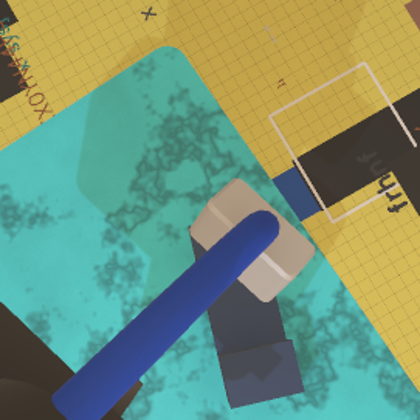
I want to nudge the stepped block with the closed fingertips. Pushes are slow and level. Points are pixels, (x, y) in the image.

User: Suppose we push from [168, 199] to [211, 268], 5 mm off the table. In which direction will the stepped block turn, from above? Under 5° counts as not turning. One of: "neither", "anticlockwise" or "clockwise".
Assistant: neither
